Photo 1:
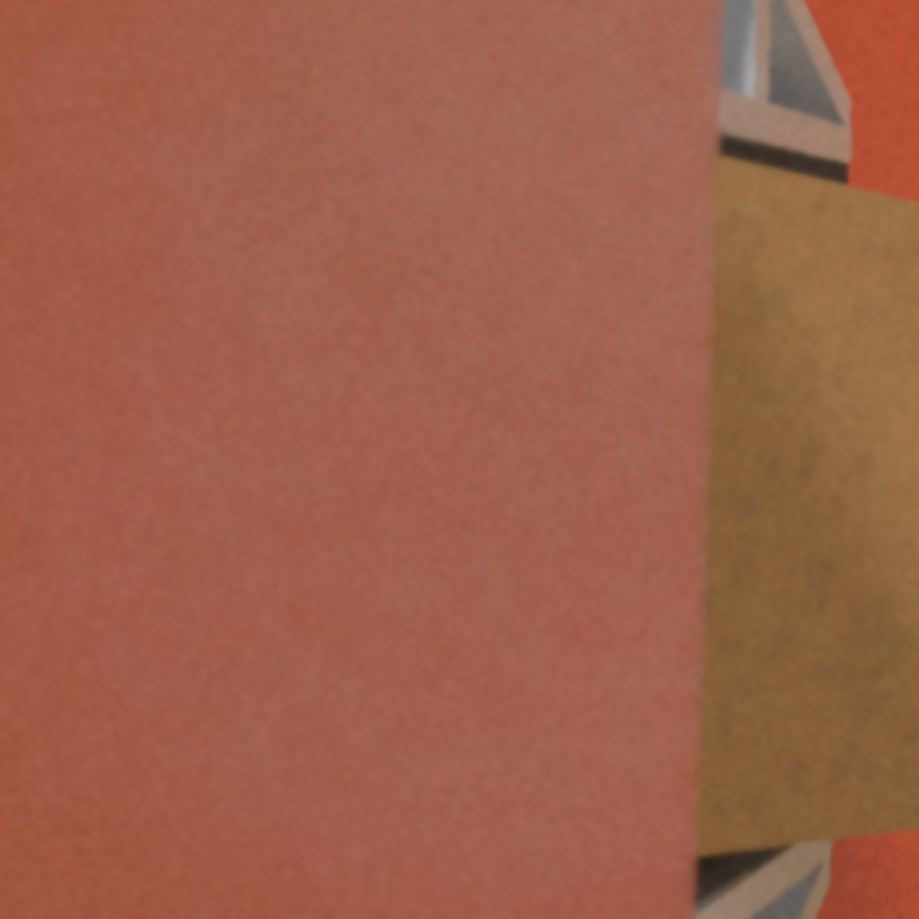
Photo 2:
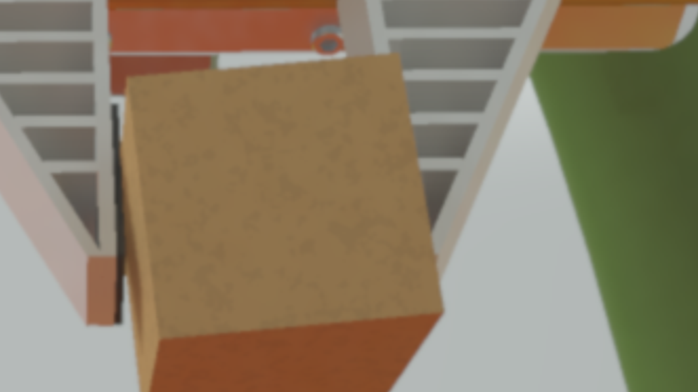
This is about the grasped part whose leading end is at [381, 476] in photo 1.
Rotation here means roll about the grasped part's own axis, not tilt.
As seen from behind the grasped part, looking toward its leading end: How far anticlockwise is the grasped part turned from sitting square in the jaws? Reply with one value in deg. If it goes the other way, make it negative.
-5

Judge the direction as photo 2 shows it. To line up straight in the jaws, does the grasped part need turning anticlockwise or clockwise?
clockwise

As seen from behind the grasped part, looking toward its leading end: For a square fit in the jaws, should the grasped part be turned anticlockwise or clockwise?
anticlockwise
